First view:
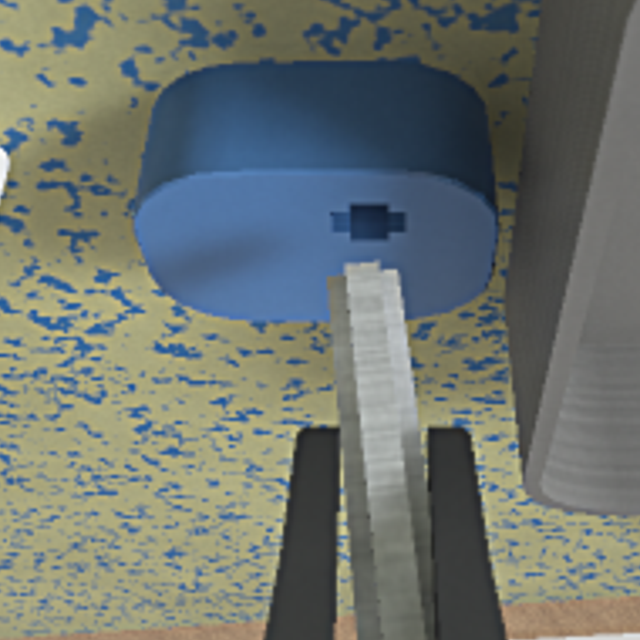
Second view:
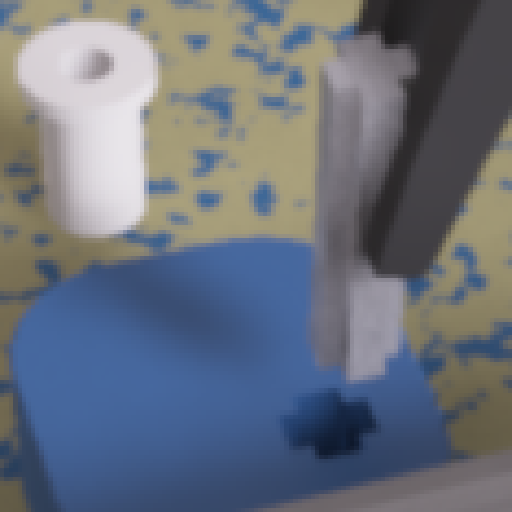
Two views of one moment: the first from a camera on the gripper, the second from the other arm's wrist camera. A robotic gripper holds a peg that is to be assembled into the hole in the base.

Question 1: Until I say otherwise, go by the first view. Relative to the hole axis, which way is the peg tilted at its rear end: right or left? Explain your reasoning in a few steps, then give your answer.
Tip at [362, 280]
20 mm back along its center line: [386, 494]
If it were straight, that would be at [361, 496]
The difference has a component of 24.6 px right
At about 11.34 px/mm, that's 24.6 / 11.34 = 2.2 mm
Its rear end leans asin(2.2 / 20) = 6° that way, so its tip points left
Answer: Right

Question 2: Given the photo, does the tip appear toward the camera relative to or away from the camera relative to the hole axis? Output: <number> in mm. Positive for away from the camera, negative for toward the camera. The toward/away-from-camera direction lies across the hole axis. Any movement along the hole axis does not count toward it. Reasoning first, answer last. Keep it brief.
The first view: tip at [362, 280], hole at [369, 222]
The second view: tip at [353, 347], hole at [328, 423]
Let g be the gap along the axis, d the offset away from the first view's camera, and s the offset to the right in the first view
s ≈ -0.7 mm
In the first view it looks 5.7 mm out along the axis: 0.87 g + 0.48 d = 5.7
In the second view it looks 2.2 mm across the axis (right is positive): -0.96 d + 0.27 s = 2.2
Solving: g = 7.9 mm, d = -2.5 mm
Answer: -2.5

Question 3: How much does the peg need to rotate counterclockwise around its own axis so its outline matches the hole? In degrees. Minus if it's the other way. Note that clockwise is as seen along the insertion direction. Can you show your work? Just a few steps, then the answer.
Across its tip, its midline runs from [327, 284] to [397, 276]
Matched to the hole, that would run from [327, 284] to [397, 276]
So it's rolled about 0°
Answer: 0
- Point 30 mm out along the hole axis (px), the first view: [369, 531]
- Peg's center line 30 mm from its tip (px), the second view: [368, 100]
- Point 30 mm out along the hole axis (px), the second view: [327, 161]
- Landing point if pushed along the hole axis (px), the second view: [353, 412]
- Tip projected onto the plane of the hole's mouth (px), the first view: [362, 211]
